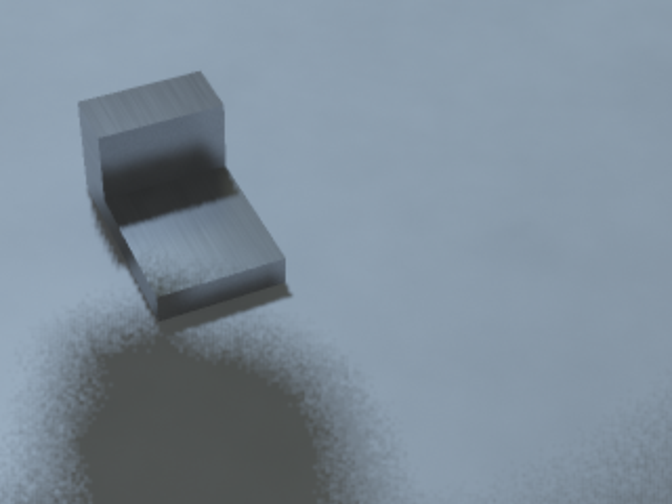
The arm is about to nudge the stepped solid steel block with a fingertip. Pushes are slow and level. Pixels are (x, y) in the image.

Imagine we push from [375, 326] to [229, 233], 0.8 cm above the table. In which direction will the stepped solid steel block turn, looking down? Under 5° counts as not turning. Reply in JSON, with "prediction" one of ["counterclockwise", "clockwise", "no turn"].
{"prediction": "no turn"}

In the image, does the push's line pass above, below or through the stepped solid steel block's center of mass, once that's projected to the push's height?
Through it

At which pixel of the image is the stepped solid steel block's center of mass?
[169, 184]
